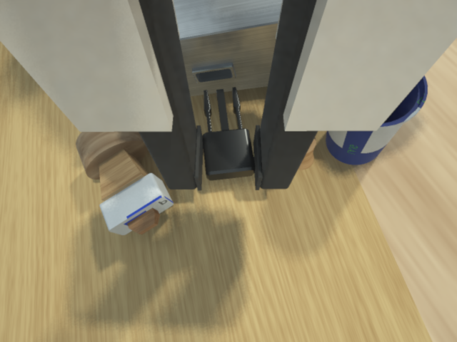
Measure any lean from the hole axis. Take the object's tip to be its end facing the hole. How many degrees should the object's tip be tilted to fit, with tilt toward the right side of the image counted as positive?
7°

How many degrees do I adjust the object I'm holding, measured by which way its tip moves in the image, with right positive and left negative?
7°

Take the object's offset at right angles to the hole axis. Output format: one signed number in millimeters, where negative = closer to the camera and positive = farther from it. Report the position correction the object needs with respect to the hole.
3.4

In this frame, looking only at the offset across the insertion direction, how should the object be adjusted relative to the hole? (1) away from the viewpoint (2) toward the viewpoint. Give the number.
1

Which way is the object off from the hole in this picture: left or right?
right

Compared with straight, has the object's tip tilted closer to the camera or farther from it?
Farther from the camera.

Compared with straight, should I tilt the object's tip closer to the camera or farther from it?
Closer to the camera.

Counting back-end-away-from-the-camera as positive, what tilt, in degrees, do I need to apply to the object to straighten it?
2 degrees

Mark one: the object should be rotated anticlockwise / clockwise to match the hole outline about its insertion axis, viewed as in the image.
anticlockwise

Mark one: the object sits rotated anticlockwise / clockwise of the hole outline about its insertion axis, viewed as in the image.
clockwise

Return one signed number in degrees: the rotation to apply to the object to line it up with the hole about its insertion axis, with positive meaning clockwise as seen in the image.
-12
